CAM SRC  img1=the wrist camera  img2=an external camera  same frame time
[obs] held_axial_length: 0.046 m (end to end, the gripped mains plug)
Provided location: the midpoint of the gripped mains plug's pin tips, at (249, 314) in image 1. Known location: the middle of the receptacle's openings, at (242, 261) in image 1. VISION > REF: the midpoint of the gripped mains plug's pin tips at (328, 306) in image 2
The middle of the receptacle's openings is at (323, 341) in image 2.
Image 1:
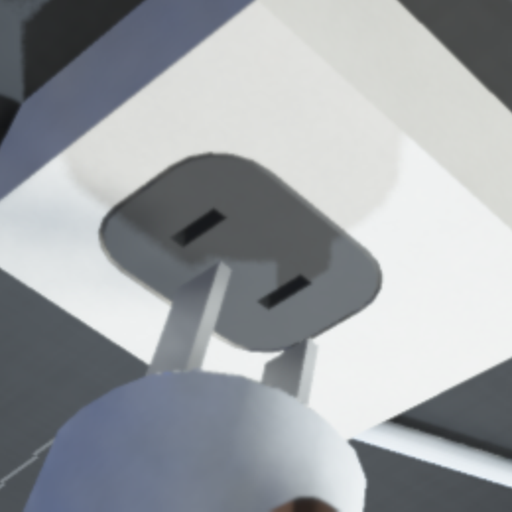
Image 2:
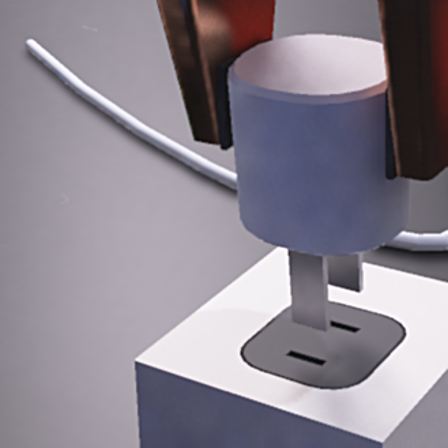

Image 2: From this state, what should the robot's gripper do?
Tilt the gripped mains plug's back end 2° right and 6° away from the camera, pivoting on its leading end. Move the gripped mains plug 1 mm left and 2 mm toward the camera. Then push it straight in.
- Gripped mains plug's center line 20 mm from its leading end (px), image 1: (201, 496)
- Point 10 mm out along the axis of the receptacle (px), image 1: (229, 339)
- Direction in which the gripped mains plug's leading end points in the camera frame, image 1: [0.10, -0.48, 0.87]
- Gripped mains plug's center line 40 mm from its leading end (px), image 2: (317, 95)
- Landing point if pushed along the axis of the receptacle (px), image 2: (328, 336)
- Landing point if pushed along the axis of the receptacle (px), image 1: (256, 270)

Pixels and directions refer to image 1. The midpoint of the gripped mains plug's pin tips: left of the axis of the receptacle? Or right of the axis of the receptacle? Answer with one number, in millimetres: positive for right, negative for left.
2

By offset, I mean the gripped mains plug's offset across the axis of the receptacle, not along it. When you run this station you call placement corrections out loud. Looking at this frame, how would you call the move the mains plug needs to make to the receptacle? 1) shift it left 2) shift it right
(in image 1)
1
